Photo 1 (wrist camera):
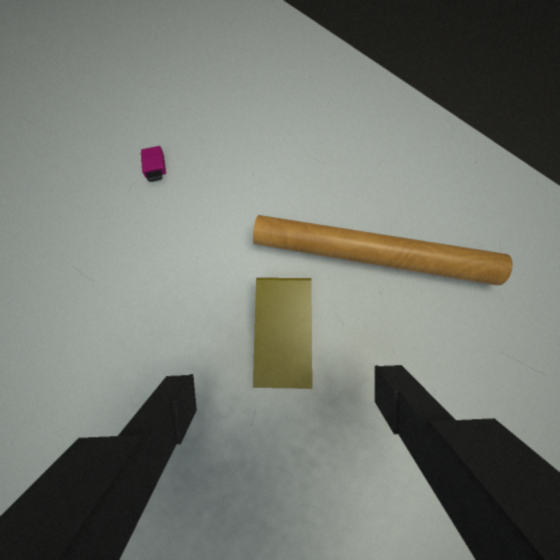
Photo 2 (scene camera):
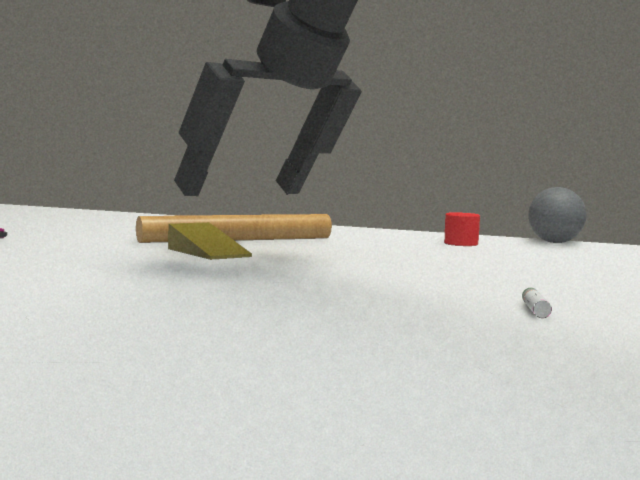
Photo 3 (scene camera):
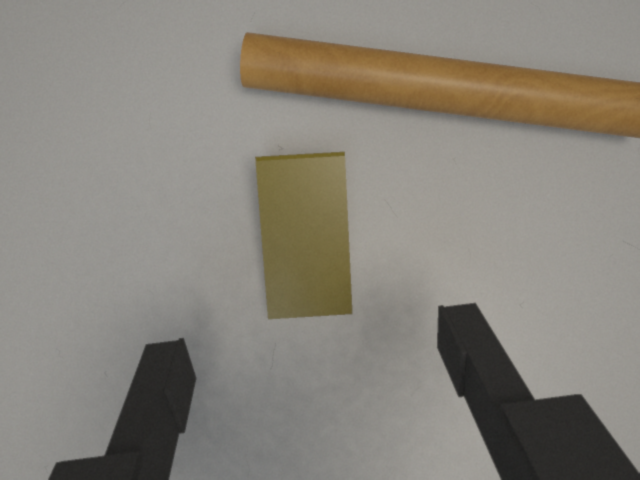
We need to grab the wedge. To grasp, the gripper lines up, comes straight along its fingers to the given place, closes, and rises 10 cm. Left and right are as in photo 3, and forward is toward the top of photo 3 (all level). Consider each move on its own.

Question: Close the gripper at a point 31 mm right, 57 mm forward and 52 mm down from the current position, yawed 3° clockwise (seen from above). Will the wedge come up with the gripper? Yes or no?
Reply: No

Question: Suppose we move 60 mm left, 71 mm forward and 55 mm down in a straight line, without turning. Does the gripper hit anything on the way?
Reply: Yes

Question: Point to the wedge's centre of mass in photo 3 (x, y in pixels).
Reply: (304, 219)

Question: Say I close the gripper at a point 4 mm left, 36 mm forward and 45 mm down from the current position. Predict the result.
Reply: It's held firmly, and lifts cleanly.

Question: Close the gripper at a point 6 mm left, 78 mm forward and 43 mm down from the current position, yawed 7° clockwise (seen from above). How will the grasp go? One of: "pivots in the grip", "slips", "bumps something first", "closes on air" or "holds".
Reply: holds

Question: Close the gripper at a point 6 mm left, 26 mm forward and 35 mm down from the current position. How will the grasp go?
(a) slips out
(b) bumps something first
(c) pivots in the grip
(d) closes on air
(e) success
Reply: d

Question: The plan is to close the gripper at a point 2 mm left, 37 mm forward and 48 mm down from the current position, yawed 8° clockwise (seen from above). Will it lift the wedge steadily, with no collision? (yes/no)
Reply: yes

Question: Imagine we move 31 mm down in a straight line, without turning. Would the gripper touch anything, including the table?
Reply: No

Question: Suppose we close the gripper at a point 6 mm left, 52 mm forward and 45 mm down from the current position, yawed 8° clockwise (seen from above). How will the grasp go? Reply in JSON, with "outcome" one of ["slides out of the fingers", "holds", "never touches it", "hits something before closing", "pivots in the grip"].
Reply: {"outcome": "holds"}

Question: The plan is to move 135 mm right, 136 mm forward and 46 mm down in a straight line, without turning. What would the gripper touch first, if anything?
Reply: The rod

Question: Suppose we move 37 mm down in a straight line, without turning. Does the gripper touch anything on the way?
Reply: No.

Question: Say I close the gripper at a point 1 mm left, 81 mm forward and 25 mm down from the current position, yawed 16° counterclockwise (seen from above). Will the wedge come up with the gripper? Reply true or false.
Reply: false

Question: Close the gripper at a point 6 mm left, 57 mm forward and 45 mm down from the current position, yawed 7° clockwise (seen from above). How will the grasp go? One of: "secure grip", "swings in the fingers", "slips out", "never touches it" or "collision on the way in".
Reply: secure grip

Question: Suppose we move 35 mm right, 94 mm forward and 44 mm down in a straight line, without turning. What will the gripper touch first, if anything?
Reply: The wedge

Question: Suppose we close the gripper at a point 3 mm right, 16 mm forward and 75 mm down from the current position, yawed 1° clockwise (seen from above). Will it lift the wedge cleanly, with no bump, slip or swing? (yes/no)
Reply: no
